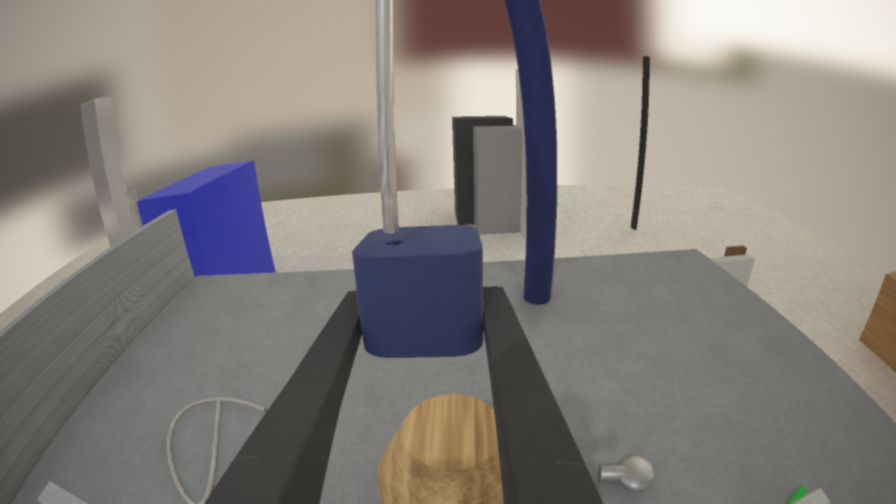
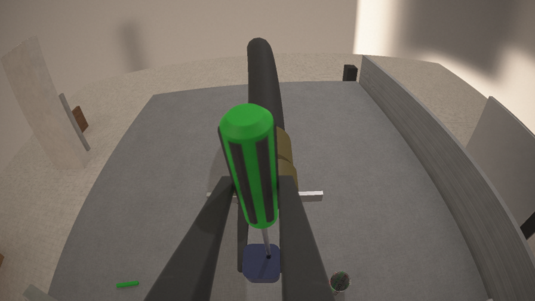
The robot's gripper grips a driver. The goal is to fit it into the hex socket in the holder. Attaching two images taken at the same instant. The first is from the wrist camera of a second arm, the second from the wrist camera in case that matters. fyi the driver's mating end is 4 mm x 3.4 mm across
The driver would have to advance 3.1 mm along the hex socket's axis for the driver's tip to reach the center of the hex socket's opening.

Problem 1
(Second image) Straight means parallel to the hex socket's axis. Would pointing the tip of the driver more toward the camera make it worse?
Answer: Yes

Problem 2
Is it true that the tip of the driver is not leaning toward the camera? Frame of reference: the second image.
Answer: No

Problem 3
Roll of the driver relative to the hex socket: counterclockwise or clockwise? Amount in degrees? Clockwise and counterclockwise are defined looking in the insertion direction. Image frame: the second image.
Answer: Can't tell exactly from this view: probably between 41° clockwise and 12° counterclockwise. A closer look or another angle would help.

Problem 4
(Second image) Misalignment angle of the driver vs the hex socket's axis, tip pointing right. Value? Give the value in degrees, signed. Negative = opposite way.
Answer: 1
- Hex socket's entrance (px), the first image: (393, 242)
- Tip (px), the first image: (391, 232)
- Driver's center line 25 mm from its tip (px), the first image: (386, 129)
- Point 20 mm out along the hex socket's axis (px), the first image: (388, 163)
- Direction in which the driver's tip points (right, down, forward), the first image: [0.02, 0.95, 0.32]
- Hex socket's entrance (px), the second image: (268, 256)
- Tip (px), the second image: (268, 253)
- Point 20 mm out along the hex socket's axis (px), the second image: (267, 250)
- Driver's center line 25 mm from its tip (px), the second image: (266, 243)
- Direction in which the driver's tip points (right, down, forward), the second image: [0.06, 0.70, 0.71]
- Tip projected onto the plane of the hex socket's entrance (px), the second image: (268, 254)
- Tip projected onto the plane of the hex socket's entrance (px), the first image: (392, 244)
